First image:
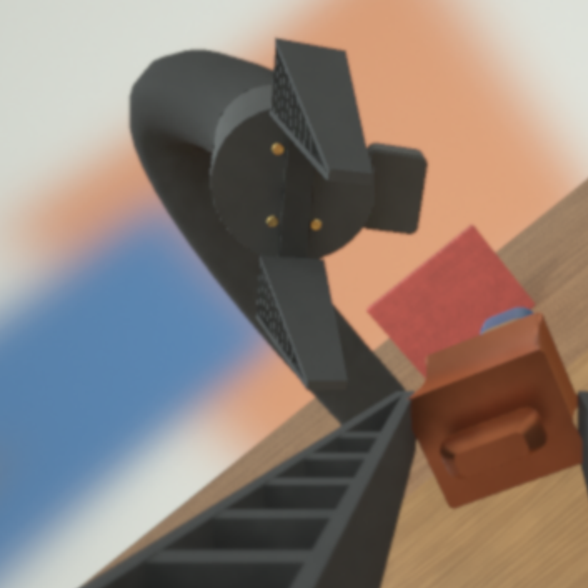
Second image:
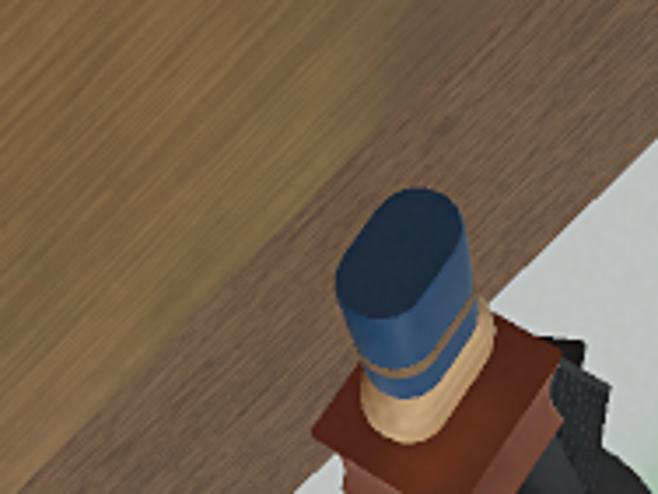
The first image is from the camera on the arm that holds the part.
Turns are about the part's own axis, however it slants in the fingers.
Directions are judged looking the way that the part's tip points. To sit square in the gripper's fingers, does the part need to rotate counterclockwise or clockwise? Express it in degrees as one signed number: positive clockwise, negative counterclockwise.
23.0
